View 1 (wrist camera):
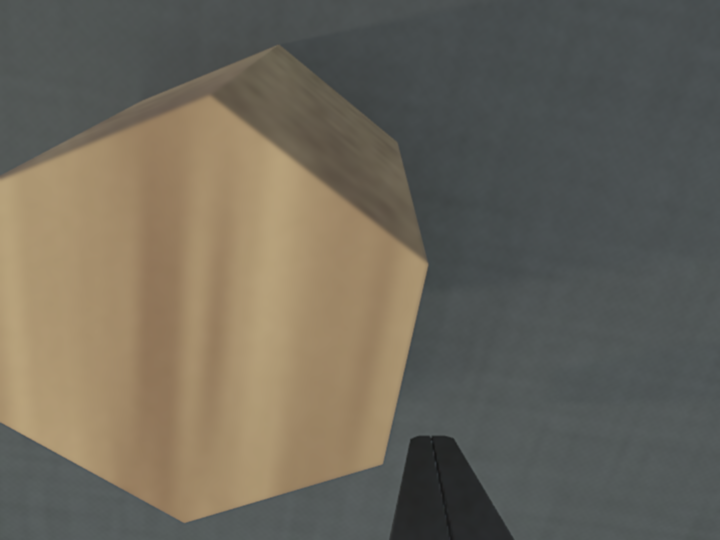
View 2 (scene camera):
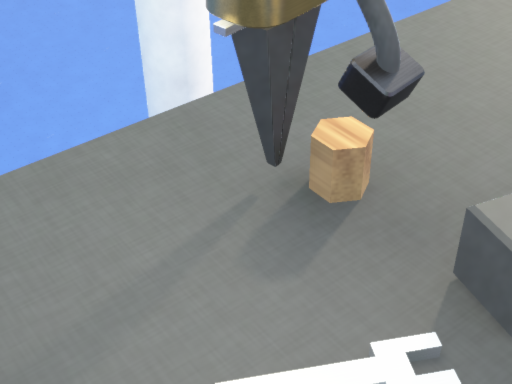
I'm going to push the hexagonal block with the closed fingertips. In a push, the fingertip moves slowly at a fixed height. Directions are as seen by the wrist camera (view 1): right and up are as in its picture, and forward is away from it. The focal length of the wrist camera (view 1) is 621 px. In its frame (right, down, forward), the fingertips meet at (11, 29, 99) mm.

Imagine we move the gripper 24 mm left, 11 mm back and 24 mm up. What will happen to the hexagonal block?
It slides, and turns clockwise by about 20° (seen from above).
